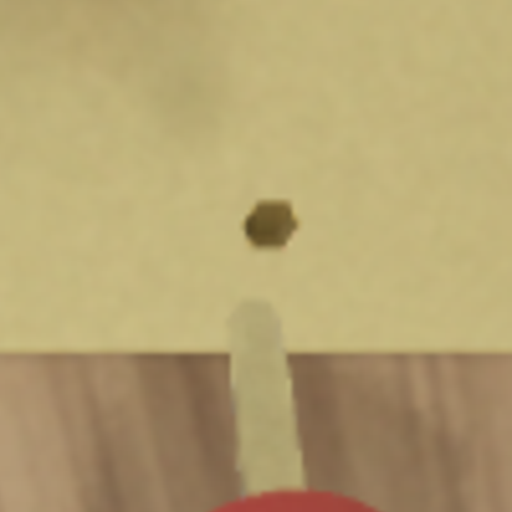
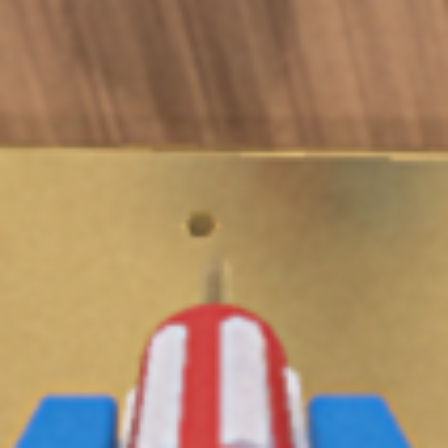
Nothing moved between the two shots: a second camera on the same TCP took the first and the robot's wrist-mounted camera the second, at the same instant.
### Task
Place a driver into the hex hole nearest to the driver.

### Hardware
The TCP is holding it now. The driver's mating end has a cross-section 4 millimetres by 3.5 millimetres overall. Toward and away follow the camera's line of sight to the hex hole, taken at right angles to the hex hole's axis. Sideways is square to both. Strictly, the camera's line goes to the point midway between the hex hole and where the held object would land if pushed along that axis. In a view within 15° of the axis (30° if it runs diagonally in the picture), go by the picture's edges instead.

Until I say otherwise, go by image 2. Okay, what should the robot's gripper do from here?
Tilt the driver's rear end 4° left and 3° up in the image, pivoting on its tip. Shift the driver 4.1 mm left and 1.8 mm up in the image. Then push it straight in.
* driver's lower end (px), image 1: (253, 320)
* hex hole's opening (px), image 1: (271, 227)
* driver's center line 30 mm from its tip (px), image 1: (274, 499)
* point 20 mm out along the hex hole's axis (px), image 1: (304, 332)
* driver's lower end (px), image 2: (215, 267)
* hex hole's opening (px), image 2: (200, 226)
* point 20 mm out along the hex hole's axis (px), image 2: (188, 251)
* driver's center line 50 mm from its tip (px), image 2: (214, 387)
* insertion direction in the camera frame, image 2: [0.08, -0.28, 0.96]
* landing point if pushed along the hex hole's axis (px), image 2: (227, 237)
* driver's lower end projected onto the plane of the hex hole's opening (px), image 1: (222, 206)
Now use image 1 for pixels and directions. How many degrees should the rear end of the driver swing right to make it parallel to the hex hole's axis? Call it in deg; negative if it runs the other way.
+3
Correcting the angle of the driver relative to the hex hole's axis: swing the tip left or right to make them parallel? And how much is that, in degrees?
left, 3°
